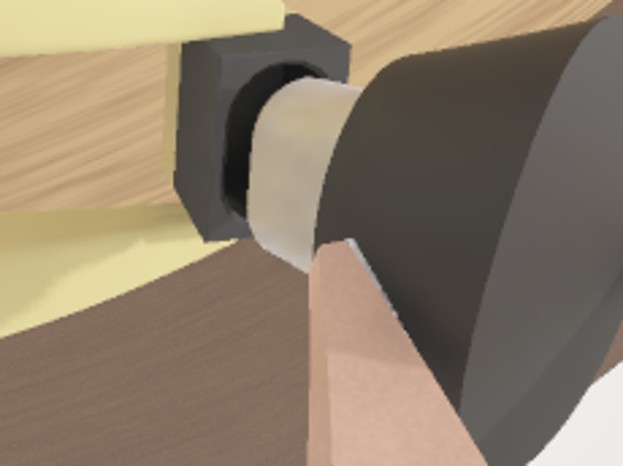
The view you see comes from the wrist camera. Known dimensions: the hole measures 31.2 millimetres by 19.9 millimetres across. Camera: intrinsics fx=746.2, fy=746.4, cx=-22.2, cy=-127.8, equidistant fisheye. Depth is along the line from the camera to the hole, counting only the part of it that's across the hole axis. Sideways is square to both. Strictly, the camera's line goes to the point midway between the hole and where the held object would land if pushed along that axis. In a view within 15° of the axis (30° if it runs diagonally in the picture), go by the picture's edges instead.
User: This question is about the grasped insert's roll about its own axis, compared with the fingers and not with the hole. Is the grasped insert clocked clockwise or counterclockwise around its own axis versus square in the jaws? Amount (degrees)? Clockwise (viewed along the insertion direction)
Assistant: 1° clockwise
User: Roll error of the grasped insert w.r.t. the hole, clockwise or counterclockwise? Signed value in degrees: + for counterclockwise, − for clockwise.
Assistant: -2
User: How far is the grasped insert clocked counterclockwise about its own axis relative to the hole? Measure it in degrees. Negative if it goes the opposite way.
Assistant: -2
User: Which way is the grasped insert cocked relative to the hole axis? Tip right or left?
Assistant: left
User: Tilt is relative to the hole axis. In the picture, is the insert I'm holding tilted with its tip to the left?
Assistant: Yes
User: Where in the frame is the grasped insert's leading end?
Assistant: [293, 165]
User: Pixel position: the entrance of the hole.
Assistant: [280, 148]
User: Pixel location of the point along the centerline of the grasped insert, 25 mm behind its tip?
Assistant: [399, 207]
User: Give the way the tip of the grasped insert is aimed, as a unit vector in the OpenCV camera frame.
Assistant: [-0.25, 0.08, 0.97]
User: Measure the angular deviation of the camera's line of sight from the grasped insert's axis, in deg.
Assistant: 42
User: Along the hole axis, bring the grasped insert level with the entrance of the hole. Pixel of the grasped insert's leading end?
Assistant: [272, 143]
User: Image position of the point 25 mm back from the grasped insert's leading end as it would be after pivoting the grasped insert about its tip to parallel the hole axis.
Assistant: [360, 236]
